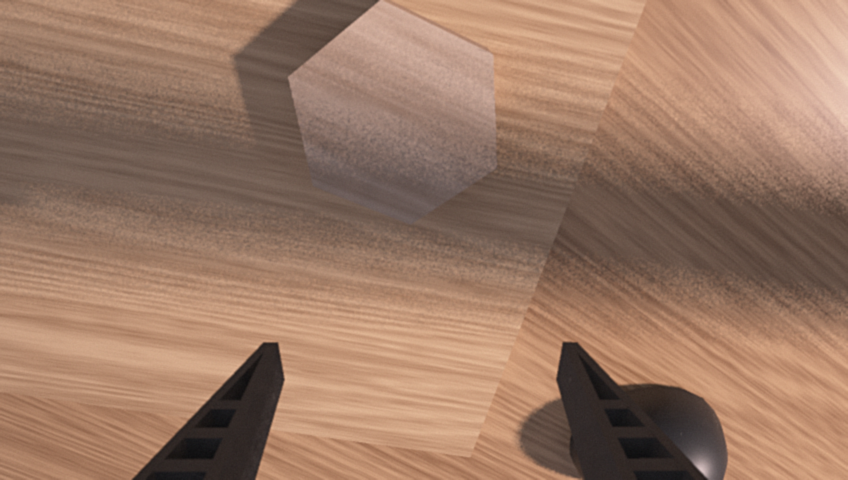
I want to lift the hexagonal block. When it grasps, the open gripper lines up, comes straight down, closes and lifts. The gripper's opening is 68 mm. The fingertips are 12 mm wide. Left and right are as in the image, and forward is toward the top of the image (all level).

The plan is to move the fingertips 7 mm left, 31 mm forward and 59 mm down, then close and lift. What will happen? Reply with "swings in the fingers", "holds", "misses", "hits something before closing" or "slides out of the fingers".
holds

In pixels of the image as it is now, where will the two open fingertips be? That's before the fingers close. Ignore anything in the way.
(291, 159) and (504, 160)

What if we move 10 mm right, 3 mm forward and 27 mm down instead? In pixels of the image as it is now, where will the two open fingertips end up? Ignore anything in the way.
(338, 286) and (572, 287)

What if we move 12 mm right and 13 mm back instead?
(337, 399) and (600, 398)

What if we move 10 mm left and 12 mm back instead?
(249, 397) and (513, 397)
